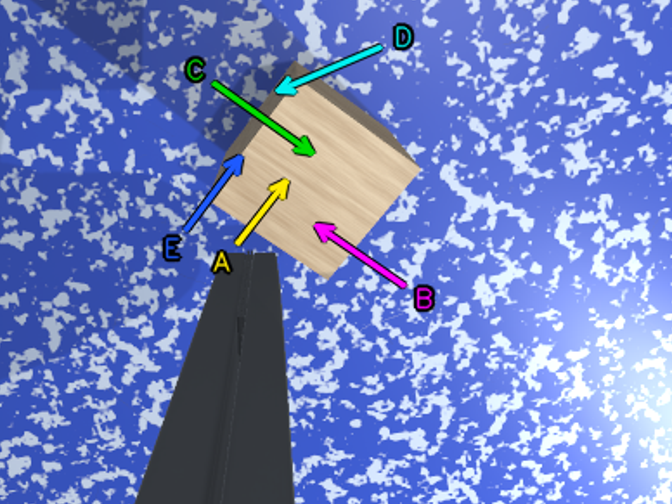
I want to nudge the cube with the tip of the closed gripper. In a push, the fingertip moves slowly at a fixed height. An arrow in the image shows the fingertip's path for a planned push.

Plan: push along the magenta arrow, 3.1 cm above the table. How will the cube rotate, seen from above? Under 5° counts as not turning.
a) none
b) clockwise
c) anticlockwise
b
